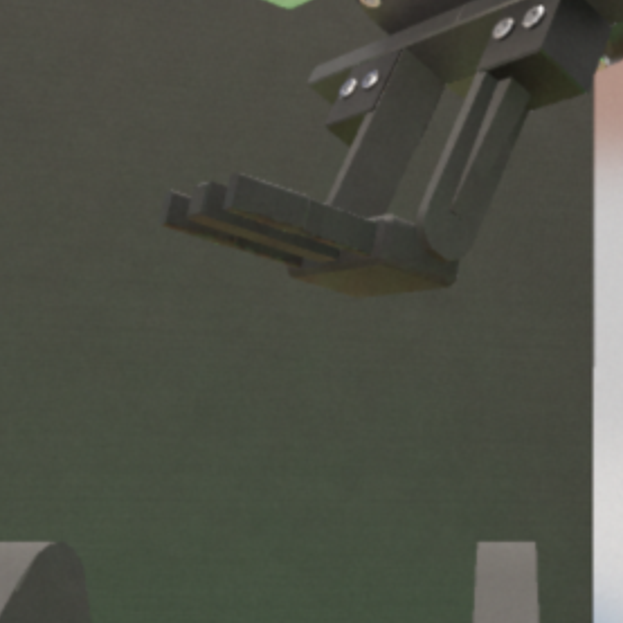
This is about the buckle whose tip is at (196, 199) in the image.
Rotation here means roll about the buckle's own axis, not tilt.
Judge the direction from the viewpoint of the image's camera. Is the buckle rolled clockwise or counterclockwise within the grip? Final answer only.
clockwise
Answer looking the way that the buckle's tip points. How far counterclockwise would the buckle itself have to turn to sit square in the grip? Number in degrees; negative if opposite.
-2
